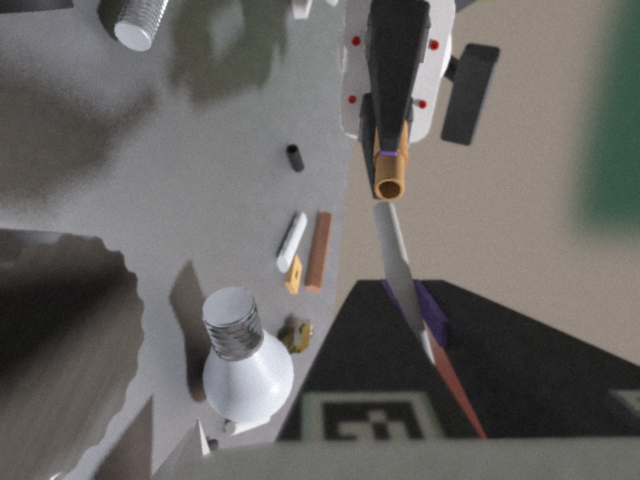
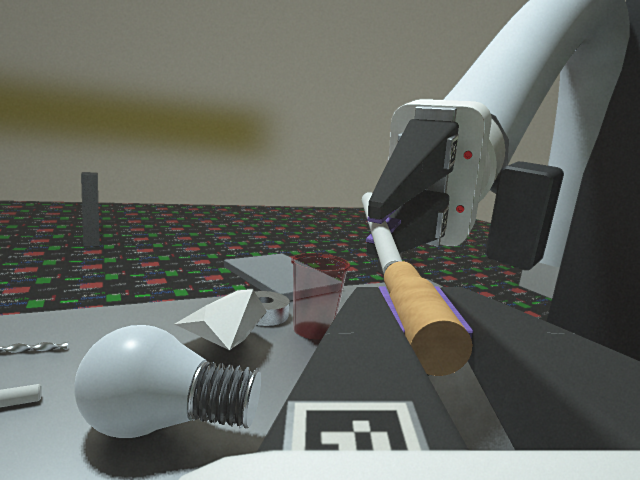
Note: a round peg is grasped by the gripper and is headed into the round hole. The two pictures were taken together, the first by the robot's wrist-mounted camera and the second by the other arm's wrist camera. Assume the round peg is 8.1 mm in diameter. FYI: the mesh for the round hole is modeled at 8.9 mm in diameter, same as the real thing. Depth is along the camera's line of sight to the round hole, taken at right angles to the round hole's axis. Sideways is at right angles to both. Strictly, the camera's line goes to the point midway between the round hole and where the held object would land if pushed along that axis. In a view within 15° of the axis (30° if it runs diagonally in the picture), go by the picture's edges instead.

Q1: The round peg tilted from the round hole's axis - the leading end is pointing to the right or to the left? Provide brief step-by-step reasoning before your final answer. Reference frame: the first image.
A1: Leading end at (382, 208)
30 mm back along its center line: (397, 270)
If it were straight, that would be at (379, 269)
The difference has a component of 17.6 px to the right
At about 3.15 px/mm, that's 17.6 / 3.15 = 5.6 mm
Its tail end leans asin(5.6 / 30) = 11° that way, so its leading end points to the left
Answer: Left
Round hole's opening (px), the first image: (389, 190)
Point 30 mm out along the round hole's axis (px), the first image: (386, 244)
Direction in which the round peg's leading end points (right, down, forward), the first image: [-0.04, -0.72, 0.69]
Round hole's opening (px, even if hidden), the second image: (400, 276)
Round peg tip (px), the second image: (394, 271)
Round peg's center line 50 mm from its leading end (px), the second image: (375, 218)
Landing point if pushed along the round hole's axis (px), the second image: (400, 282)
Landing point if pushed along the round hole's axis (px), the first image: (383, 189)
